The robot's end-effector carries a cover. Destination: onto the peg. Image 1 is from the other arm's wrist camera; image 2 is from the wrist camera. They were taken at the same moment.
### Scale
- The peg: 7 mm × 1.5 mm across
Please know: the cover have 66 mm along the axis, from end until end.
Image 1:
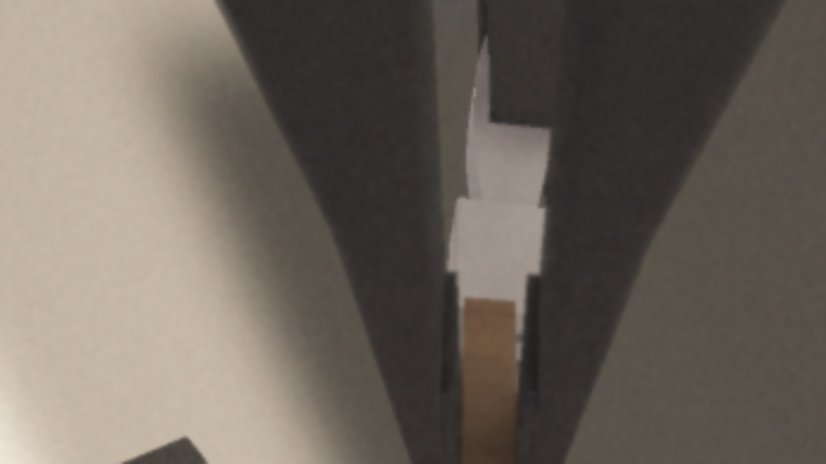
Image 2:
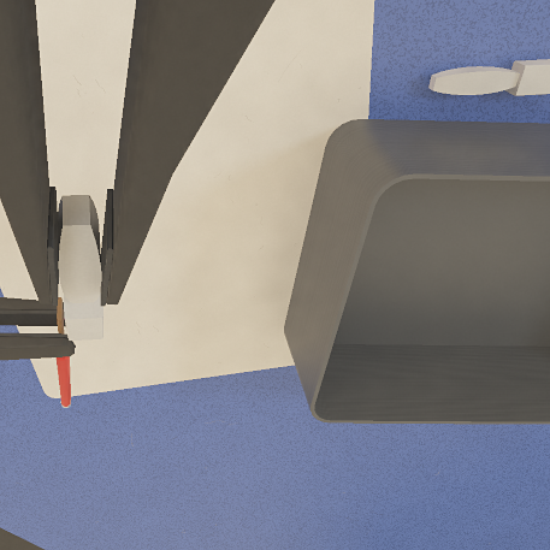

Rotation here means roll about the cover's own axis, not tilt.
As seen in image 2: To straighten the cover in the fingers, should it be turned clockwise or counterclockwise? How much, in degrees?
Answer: clockwise, 2.9°

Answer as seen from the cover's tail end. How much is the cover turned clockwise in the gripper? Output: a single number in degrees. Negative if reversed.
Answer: -2.9

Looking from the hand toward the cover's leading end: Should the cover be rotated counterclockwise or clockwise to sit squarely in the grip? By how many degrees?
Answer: clockwise, 2.9°

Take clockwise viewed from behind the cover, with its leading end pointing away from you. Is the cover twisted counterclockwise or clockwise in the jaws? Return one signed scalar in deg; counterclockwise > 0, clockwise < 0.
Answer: 2.9
